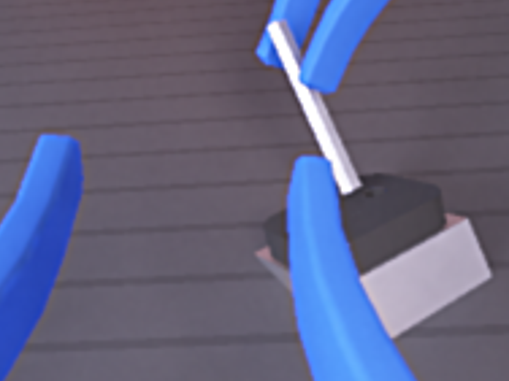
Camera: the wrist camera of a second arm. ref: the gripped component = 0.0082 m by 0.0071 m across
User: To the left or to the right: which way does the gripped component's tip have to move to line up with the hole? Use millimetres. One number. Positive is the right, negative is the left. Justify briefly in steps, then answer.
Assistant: Tip at (352,190), hole at (373,192)
Gap along the axis ≈ 2.4 mm
Pushed straight in, it lands at (353,196)
Its miss has a component of 20.3 px to the left
Scale that way ≈ 2.66 px/mm
Offset = 20.3 / 2.66 = 7.6 mm
=> +7.6
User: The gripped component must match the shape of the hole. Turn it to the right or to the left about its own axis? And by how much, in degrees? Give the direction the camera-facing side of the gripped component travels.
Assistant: Hard to tell from this view: probably between 18 deg left and 39 deg right. I'd look again from closer, or from another side.
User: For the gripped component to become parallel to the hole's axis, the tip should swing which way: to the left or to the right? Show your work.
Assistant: Tip at (352,190)
50 mm back along its center line: (298,72)
If it were straight, that would be at (322,63)
The difference has a component of 26.8 px to the left
At about 2.69 px/mm, that's 26.8 / 2.69 = 10.0 mm
Its tail end leans asin(10.0 / 50) = 12° that way, so its tip points to the right
=> left
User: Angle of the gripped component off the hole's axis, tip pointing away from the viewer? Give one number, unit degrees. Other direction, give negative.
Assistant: -19
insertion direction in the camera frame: [0.25, 0.93, 0.25]
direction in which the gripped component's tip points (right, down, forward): [0.40, 0.91, -0.11]
